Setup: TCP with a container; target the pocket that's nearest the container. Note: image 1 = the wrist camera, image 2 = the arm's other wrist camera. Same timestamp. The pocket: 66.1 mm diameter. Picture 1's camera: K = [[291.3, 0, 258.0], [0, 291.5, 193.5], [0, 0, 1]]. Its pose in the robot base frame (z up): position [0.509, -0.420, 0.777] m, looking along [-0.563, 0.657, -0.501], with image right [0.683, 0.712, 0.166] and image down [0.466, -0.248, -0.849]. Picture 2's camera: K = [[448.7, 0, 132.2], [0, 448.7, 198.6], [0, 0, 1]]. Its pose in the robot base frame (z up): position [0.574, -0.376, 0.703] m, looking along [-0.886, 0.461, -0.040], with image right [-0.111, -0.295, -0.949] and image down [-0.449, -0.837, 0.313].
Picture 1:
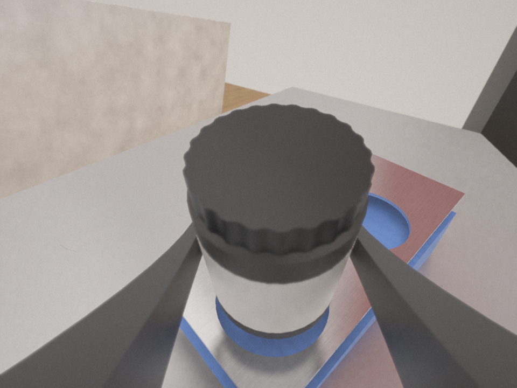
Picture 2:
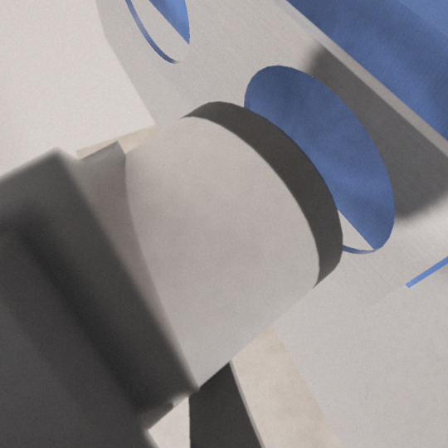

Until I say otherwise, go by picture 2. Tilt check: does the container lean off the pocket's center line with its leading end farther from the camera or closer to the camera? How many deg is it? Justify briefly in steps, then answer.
If it were straight, the container would be seen about 68° from end-on
It's seen about 61° from end-on
Its back end leans 68 - 61 = 7° closer to the camera, so its leading end points farther from the camera
So: Farther, 7°

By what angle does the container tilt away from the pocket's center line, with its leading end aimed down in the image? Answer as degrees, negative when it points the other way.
-6

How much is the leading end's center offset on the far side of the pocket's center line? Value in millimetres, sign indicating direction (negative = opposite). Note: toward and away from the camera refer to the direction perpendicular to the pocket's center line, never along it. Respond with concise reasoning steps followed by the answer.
Picture 2: leading end at [258, 190], pocket at [306, 163]
Picture 1: leading end at [273, 277], pocket at [272, 297]
Let g be the gap along the axis, d the offset away from picture 2's camera, and s the offset downward in picture 2
s ≈ -0.3 mm
In picture 2 it looks 16.3 mm out along the axis: 0.88 g + 0.47 d = 16.3
In picture 1 it looks -0.1 mm across the axis (right is positive): -0.5 d - 0.87 s = -0.1
Solving: g = 18.1 mm, d = 0.7 mm
So: +0.7

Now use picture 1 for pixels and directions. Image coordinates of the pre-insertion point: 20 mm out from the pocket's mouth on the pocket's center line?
[273, 276]

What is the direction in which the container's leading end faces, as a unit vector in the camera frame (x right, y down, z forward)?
[0.03, 0.67, 0.74]

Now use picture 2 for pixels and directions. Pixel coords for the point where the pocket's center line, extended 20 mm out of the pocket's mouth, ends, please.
[254, 193]

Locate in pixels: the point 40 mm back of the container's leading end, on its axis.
[158, 263]

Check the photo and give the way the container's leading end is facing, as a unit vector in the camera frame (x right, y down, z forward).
[0.80, -0.54, 0.27]

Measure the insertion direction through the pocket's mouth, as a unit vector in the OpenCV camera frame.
[0.87, -0.48, 0.14]

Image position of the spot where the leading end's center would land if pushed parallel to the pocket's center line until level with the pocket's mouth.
[305, 163]

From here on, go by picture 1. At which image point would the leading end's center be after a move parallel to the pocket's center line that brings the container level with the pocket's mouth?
[272, 296]
